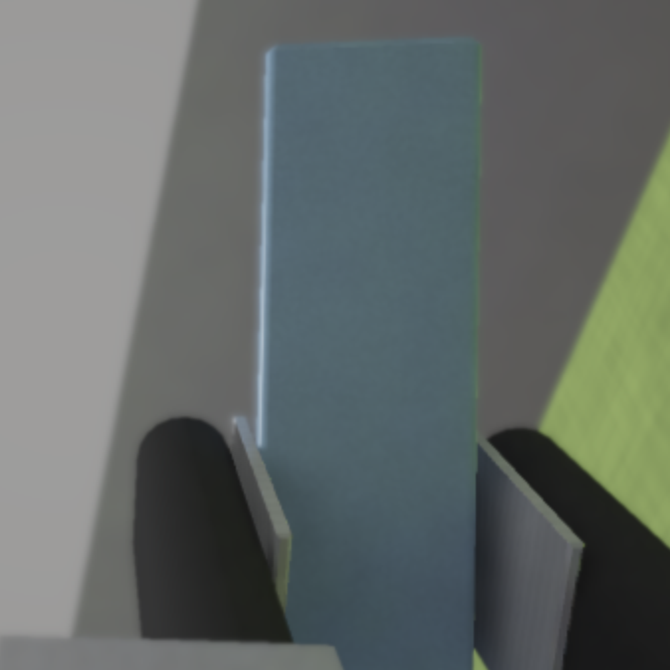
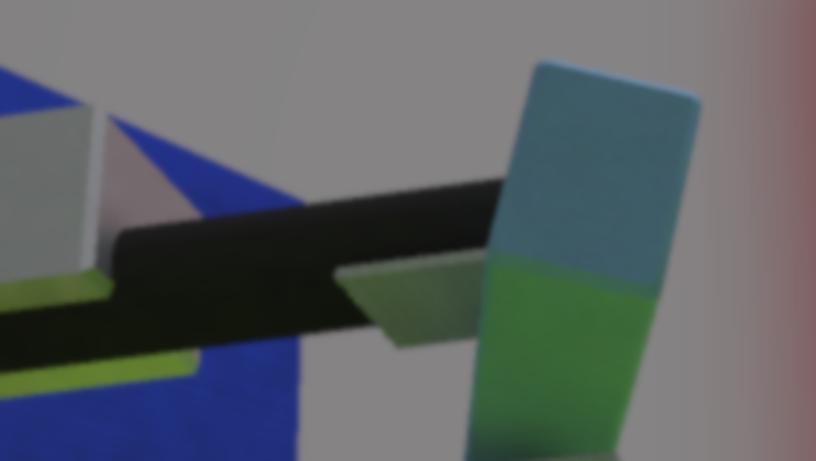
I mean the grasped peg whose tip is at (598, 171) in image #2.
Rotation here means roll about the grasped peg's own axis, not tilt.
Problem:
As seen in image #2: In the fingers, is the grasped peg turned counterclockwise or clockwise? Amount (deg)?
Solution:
clockwise, 13.2 deg
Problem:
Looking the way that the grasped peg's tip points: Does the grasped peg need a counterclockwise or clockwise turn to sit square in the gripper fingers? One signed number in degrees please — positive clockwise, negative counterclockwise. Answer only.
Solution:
+13.2
